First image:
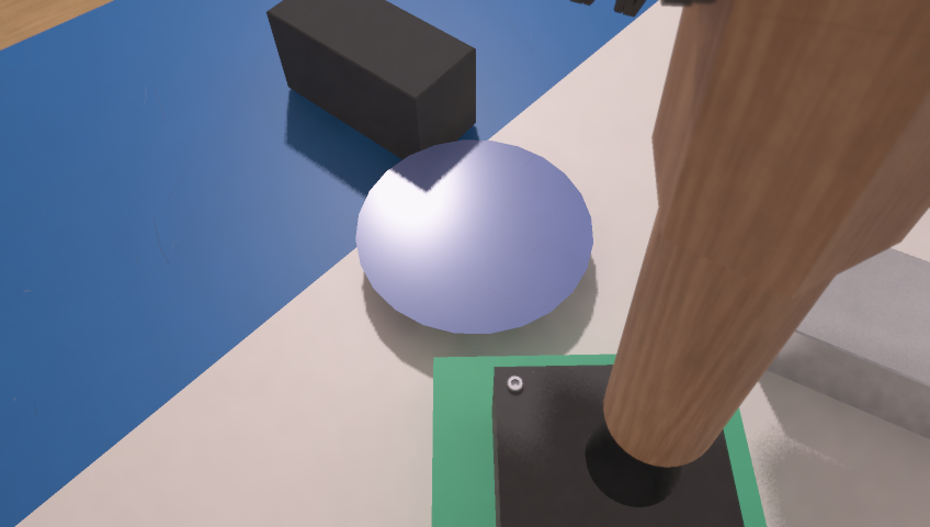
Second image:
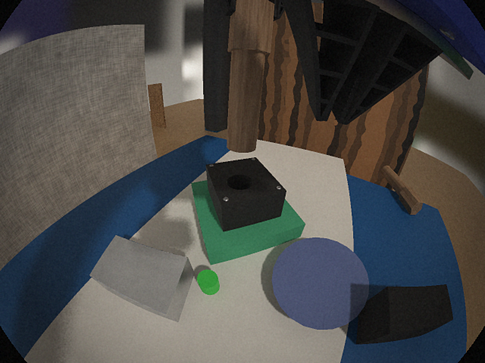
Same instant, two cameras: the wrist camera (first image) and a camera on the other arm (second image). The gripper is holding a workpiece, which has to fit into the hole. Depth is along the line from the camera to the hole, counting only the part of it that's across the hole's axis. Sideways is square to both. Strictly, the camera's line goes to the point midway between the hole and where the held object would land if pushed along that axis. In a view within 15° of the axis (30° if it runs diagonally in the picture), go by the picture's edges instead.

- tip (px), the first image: (660, 410)
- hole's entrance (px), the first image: (633, 458)
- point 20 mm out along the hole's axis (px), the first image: (649, 432)
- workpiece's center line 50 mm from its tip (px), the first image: (715, 296)
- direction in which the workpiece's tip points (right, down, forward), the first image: [0.05, 0.54, 0.84]
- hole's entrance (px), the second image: (239, 181)
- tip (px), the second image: (241, 146)
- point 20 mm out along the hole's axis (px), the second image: (240, 163)
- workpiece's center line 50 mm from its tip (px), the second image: (245, 86)
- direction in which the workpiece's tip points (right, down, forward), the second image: [-0.07, 0.84, 0.54]
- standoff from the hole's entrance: 35 mm
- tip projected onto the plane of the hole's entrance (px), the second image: (240, 181)
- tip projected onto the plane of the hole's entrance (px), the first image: (630, 460)
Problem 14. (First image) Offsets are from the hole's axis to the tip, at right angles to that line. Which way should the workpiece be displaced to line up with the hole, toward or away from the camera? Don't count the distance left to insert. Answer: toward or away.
away
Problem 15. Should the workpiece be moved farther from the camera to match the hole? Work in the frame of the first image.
Yes
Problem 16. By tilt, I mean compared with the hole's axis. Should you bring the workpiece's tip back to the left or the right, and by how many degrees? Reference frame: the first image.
The left, 2°
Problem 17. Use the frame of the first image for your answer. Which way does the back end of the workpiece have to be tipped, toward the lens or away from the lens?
Away from the lens
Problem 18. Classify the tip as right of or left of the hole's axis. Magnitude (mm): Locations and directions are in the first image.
0 mm
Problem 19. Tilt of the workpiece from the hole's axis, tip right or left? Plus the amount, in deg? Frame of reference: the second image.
left, 2°
